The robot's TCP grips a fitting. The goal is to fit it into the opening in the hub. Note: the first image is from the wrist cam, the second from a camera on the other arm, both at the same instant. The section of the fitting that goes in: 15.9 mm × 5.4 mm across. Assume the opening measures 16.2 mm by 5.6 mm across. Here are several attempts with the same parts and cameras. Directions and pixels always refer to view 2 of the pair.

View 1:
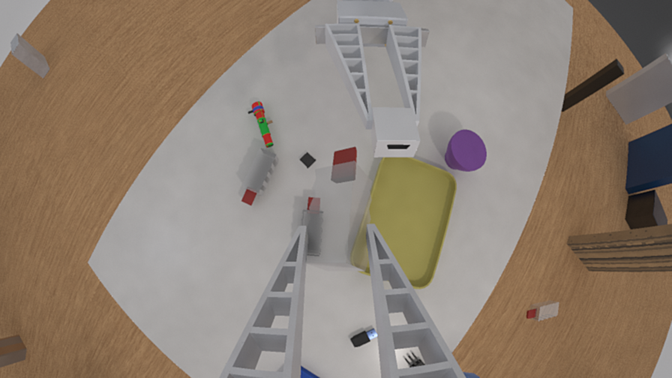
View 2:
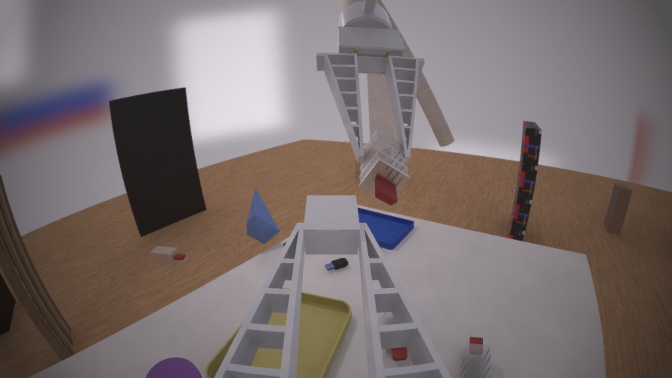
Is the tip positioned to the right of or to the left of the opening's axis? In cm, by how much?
3.46 cm right

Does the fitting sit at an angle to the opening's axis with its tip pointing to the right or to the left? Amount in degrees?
7° left

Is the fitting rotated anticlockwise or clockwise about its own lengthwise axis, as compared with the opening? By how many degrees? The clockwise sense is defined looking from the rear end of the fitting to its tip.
29° anticlockwise
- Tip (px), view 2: (385, 198)
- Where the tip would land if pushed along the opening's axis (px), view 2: (386, 202)
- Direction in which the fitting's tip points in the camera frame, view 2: [-0.10, 0.58, -0.81]

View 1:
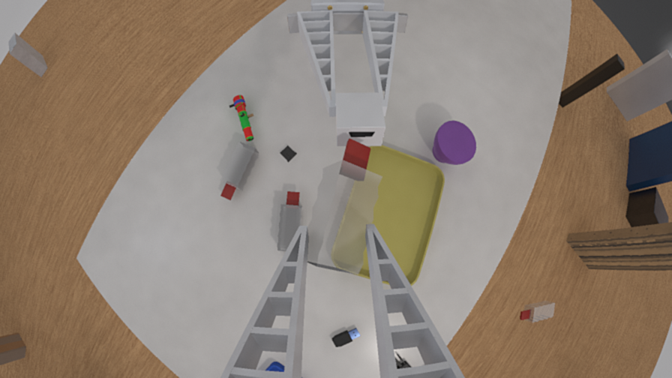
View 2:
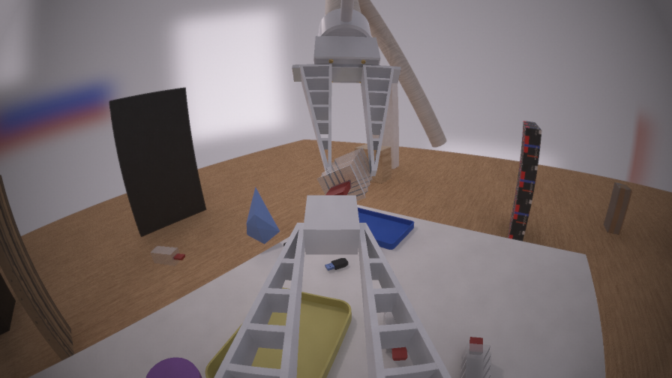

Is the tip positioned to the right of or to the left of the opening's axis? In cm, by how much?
0.25 cm right

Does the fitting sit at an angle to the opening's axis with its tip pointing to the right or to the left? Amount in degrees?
15° left

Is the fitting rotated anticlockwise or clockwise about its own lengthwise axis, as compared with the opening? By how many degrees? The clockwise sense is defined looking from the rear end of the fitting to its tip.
29° clockwise
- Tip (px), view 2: (334, 198)
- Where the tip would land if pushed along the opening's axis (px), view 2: (334, 205)
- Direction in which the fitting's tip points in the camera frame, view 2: [-0.25, 0.38, -0.89]

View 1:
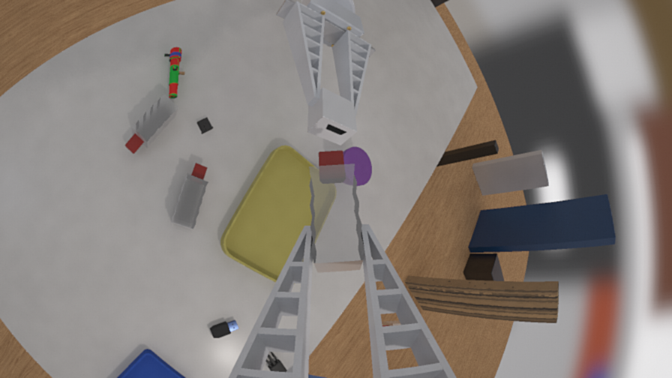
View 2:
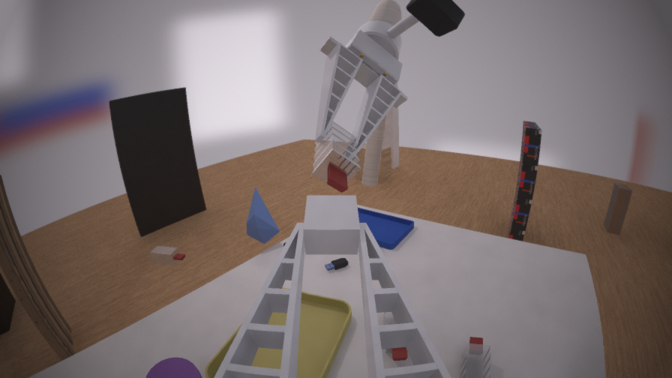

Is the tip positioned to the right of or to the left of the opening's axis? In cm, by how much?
0.43 cm right

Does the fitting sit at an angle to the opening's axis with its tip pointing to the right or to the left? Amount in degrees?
0°

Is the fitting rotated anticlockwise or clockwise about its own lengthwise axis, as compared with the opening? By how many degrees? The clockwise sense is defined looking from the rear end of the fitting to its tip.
37° anticlockwise
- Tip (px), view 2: (336, 186)
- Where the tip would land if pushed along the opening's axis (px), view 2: (337, 205)
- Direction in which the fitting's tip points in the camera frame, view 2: [0.01, 0.61, -0.80]

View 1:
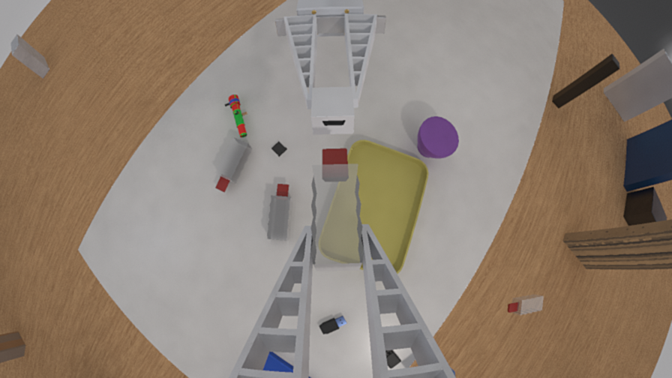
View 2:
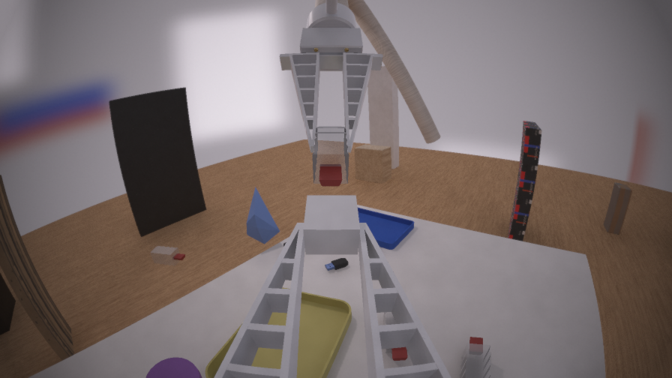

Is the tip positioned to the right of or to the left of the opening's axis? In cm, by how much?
0.00 cm

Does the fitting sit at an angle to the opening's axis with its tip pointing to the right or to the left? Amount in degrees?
0°

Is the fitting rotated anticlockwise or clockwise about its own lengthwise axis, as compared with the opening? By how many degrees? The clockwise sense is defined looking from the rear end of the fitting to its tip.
0°
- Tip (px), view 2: (330, 183)
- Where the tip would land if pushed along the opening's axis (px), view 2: (330, 204)
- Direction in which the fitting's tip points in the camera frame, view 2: [0.01, 0.58, -0.82]

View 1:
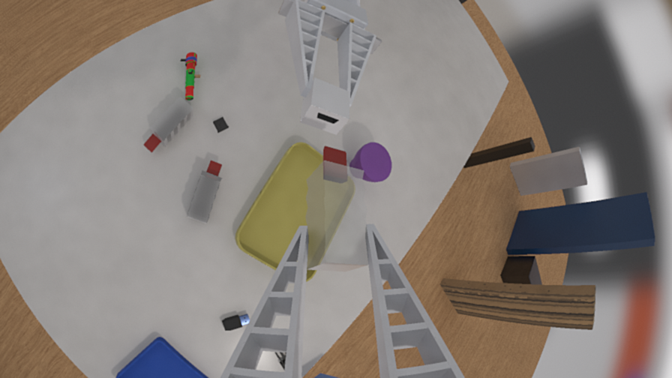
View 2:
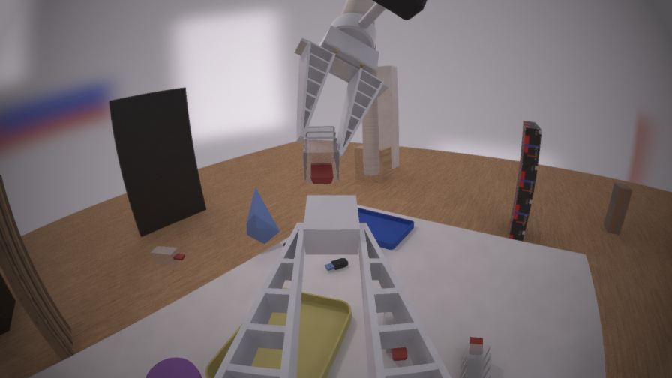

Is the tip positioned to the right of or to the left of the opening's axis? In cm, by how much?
0.58 cm left

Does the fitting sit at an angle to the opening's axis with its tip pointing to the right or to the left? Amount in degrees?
3° right

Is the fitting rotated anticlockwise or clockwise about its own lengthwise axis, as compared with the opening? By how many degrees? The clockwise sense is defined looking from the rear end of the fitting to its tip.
0°
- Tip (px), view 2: (322, 181)
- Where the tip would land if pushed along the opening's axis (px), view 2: (321, 204)
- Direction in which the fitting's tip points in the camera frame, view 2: [0.07, 0.57, -0.82]

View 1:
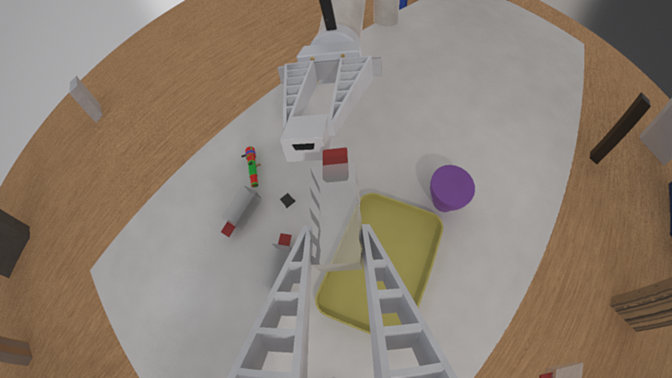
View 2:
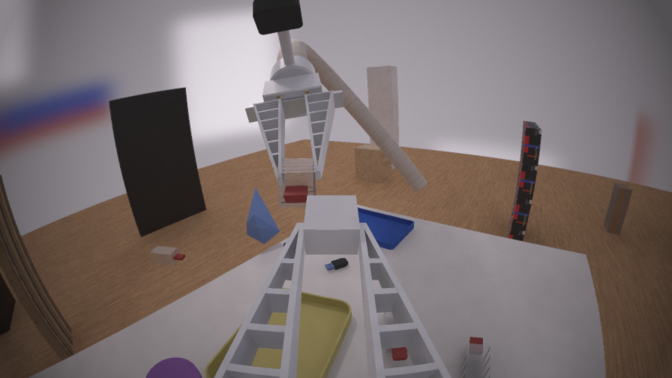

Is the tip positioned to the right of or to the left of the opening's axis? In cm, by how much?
2.21 cm left

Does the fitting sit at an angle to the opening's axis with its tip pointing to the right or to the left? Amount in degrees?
3° right

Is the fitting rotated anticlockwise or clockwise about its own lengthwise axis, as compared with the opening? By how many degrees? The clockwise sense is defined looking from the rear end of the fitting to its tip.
1° anticlockwise
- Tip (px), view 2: (295, 199)
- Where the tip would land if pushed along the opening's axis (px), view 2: (294, 204)
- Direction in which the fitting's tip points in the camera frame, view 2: [0.10, 0.30, -0.95]
